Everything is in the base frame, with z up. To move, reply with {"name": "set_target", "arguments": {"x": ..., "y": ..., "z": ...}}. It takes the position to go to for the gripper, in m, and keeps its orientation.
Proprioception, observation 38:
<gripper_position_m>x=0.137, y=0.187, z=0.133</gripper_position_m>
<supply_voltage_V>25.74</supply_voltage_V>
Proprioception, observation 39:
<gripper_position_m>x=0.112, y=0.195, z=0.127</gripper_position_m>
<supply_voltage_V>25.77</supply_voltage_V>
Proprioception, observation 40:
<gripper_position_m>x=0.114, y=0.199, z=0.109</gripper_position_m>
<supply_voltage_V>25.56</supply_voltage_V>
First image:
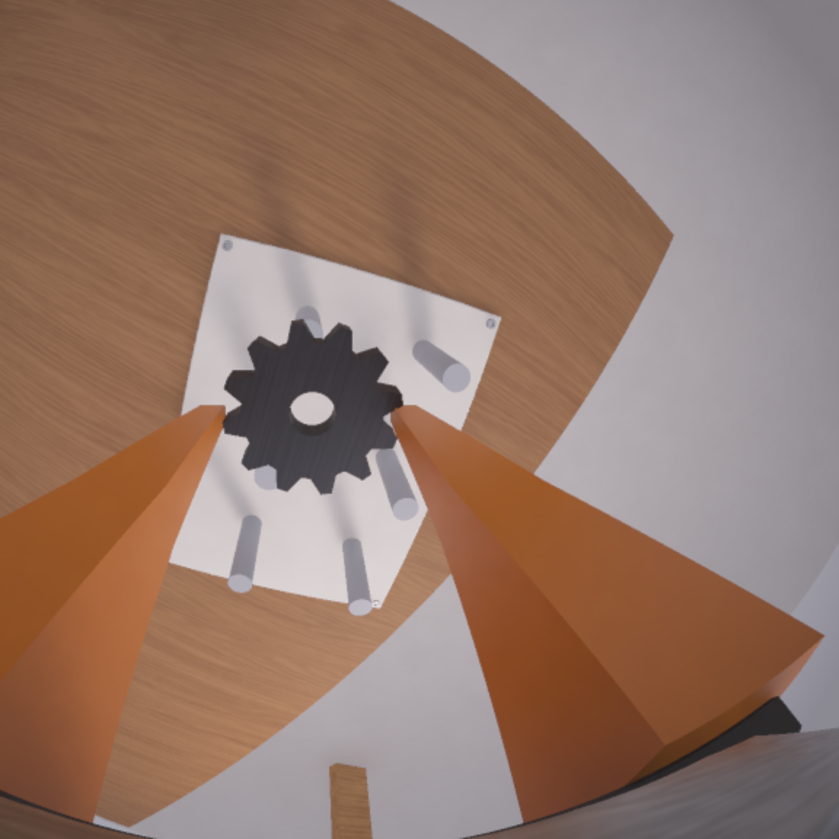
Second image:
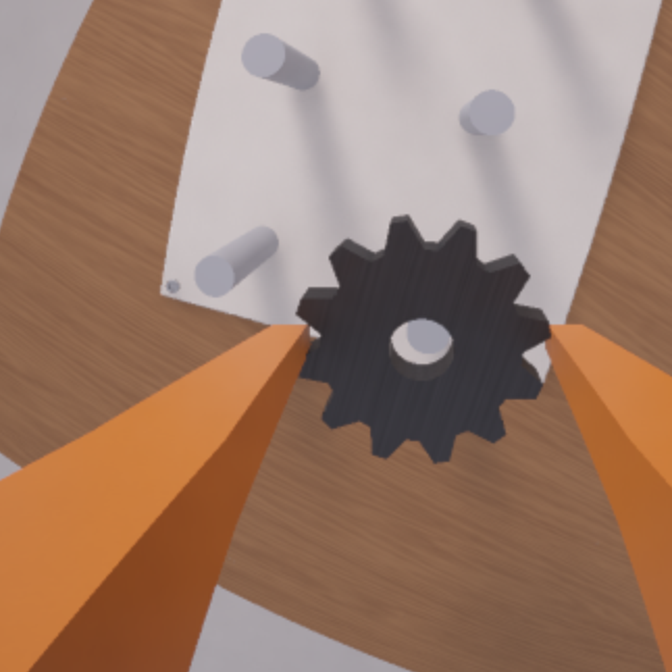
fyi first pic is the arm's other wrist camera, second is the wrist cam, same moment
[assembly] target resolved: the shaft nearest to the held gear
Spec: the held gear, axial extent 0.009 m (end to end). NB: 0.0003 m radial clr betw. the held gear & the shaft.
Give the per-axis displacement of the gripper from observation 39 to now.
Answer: x=0.002, y=0.004, z=-0.018

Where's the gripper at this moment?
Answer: x=0.114, y=0.199, z=0.109

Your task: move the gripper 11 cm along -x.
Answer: {"name": "set_target", "arguments": {"x": 0.004, "y": 0.199, "z": 0.109}}
